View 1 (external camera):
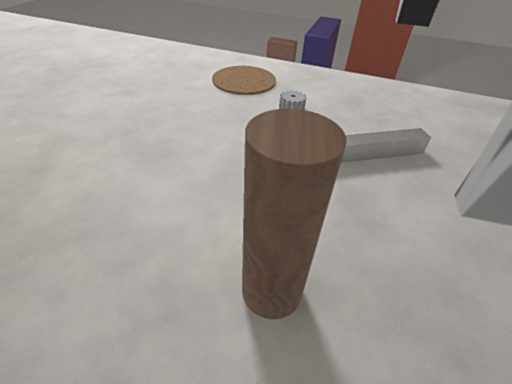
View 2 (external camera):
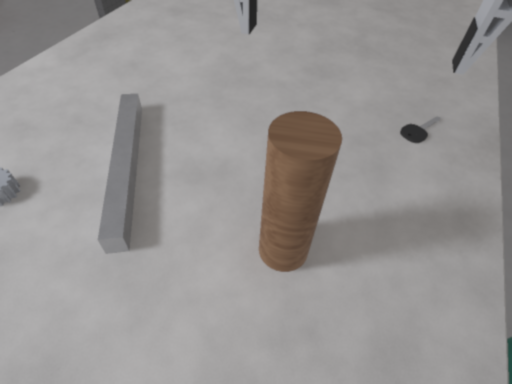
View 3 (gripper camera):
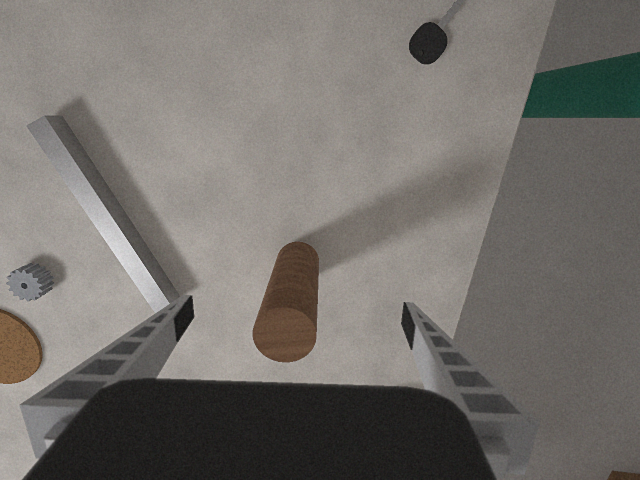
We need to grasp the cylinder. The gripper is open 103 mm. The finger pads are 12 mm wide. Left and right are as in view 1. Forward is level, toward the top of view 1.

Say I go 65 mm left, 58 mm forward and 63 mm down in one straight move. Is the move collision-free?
Yes.
